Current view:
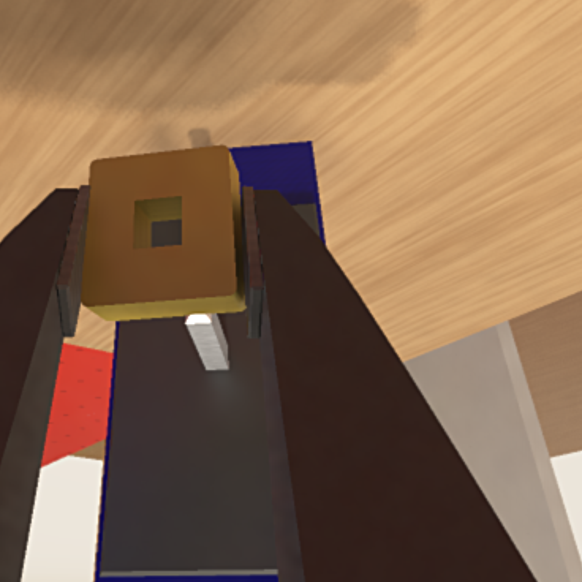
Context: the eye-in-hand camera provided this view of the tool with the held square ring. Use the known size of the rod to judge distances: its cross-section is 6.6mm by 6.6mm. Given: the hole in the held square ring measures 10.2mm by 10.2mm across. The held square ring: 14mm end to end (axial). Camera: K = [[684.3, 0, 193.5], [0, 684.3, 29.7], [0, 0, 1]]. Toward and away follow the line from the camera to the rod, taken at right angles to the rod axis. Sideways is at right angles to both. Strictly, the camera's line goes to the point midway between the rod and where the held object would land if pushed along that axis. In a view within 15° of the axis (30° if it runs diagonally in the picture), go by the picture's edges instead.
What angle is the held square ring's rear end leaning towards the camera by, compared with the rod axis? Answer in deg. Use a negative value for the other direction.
+6.9

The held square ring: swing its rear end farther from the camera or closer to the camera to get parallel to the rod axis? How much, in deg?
Farther, 6.9°

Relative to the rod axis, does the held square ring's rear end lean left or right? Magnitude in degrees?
Left, 6.2°

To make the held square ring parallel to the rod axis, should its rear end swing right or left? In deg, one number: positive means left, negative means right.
-6.2
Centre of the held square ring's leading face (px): (173, 242)
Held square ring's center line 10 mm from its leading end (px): (161, 227)
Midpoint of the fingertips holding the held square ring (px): (166, 208)
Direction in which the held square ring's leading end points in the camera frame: [0.21, 0.56, 0.80]
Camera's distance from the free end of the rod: 19.2 cm
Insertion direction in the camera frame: [0.16, 0.68, 0.72]

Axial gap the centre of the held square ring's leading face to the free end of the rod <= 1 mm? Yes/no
No
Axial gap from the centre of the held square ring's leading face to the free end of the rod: 37.9 mm
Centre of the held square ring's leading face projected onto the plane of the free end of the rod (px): (199, 309)
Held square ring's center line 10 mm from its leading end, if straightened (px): (164, 220)
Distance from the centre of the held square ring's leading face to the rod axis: 0.6 mm
